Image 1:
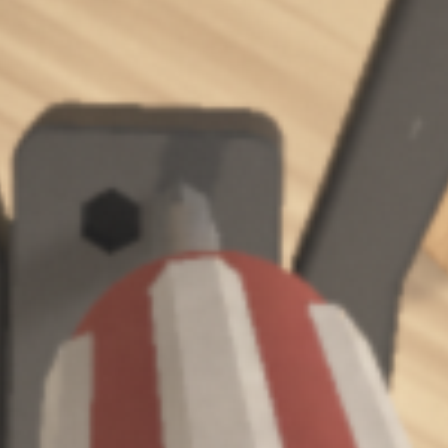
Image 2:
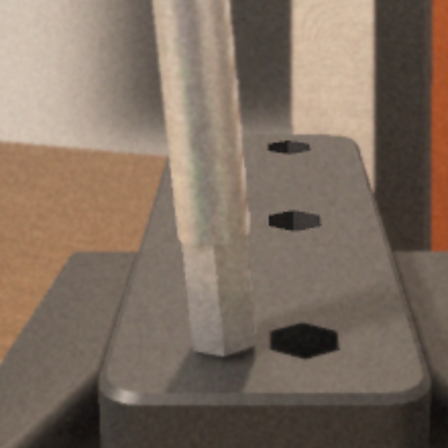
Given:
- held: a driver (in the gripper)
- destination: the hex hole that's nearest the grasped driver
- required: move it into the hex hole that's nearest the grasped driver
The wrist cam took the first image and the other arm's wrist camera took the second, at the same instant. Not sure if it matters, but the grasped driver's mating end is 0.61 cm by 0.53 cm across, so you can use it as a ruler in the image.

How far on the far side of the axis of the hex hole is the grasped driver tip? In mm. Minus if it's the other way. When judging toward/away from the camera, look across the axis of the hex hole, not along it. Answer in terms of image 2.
-1.4
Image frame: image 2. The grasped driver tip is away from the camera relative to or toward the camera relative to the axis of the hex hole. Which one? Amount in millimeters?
toward, 1.4 mm
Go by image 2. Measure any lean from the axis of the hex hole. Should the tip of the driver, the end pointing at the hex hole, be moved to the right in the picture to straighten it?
No
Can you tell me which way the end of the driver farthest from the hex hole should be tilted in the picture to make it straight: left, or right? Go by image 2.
Right
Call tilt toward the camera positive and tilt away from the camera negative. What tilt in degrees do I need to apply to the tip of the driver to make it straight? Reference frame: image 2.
-2°
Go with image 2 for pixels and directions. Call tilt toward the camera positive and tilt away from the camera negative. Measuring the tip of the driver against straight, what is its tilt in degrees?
+2°
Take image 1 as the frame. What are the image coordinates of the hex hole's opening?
(111, 221)
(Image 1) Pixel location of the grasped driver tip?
(179, 211)
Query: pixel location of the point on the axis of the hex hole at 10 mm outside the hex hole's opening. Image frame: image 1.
(102, 241)
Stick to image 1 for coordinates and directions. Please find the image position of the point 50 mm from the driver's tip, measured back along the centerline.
(202, 352)
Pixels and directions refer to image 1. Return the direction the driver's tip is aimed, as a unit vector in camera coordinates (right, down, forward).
[-0.03, -0.17, 0.99]
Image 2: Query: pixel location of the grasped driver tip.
(225, 344)
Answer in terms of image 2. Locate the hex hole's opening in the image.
(303, 340)
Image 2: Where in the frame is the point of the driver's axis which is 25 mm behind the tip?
(196, 56)
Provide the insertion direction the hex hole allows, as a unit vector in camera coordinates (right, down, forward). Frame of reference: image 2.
[0.00, 0.98, 0.21]
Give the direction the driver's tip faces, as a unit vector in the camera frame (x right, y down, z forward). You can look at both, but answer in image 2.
[0.09, 0.98, 0.18]
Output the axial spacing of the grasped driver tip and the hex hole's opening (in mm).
0.3 mm
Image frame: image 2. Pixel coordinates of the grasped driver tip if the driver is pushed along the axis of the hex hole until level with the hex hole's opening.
(225, 347)
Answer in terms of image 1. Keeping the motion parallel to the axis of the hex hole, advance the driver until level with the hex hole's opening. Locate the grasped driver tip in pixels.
(179, 210)
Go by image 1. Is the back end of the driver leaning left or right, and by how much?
Right, 5°
